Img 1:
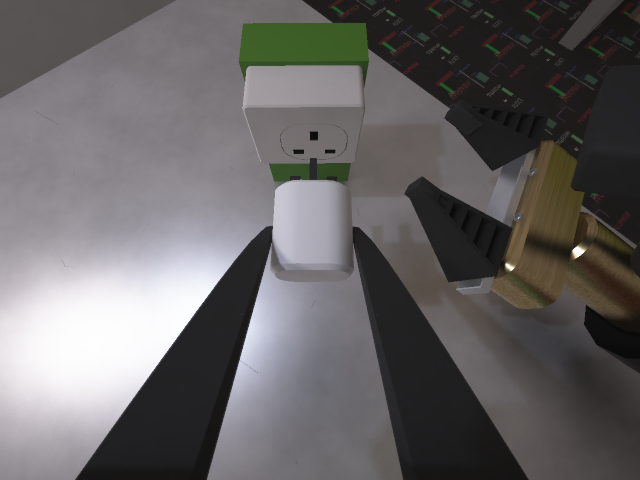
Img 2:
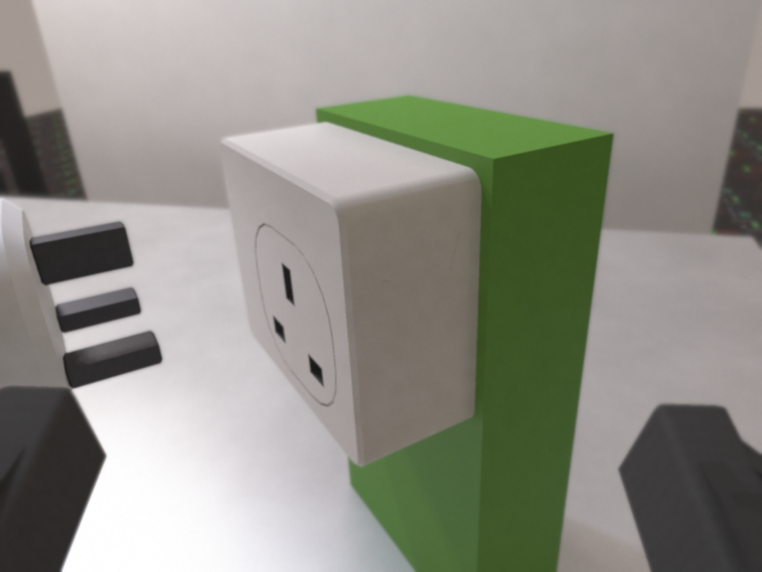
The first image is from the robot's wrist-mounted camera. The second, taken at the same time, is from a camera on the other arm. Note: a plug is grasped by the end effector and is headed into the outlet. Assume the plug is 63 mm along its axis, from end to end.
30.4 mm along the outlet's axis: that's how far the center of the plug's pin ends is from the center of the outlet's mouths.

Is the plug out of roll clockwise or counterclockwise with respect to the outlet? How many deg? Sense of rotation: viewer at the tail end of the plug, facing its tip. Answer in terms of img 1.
Clockwise, 1°

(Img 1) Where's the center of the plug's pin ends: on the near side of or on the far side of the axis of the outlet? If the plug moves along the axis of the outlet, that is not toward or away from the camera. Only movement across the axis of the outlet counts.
Near side

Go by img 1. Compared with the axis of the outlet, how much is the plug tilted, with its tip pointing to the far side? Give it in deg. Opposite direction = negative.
1
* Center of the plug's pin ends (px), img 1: (313, 169)
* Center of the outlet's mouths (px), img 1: (314, 143)
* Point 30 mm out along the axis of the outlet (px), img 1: (314, 183)
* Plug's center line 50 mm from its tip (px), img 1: (312, 252)
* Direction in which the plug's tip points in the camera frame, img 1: [0.00, -0.94, 0.35]
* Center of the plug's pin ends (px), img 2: (137, 278)
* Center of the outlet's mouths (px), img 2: (291, 313)
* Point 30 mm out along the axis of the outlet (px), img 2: (159, 353)
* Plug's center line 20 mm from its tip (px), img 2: (22, 305)
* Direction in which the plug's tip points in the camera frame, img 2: [0.87, -0.25, 0.43]
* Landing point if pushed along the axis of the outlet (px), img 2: (282, 243)
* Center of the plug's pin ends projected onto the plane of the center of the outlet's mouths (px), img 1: (313, 125)

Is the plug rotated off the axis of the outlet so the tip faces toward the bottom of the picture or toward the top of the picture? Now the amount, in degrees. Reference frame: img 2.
Down, 1°
